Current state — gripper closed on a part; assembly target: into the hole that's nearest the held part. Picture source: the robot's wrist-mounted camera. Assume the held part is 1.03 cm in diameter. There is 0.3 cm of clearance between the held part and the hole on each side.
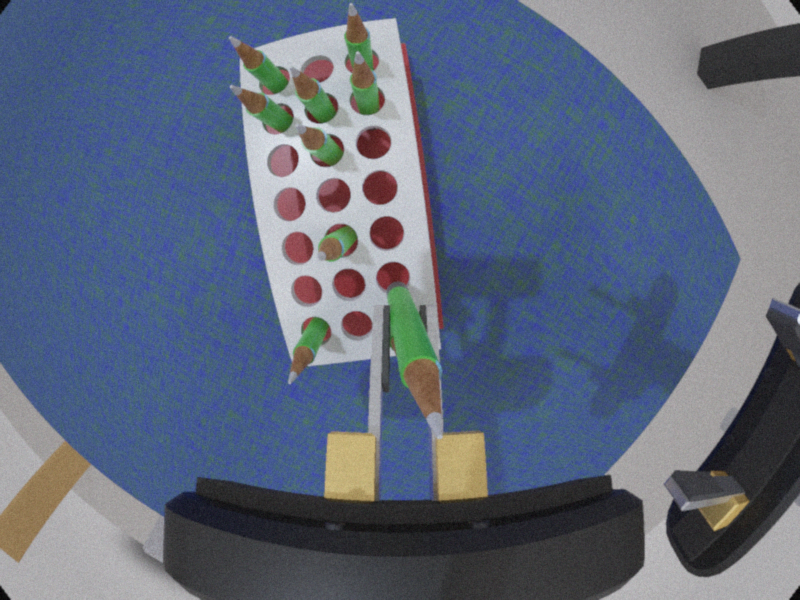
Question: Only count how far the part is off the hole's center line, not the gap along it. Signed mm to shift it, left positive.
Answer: 2 mm
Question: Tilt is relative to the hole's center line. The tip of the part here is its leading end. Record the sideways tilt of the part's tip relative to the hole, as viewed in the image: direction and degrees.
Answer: Left, 3°
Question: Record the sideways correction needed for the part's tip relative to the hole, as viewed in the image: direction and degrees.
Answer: Right, 3°
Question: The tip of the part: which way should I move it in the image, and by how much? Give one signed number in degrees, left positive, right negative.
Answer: -3°
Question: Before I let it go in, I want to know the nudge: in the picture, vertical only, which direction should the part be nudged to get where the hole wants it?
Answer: Up
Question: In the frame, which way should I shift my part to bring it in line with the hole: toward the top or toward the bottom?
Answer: top
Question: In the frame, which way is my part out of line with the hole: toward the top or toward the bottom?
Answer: bottom
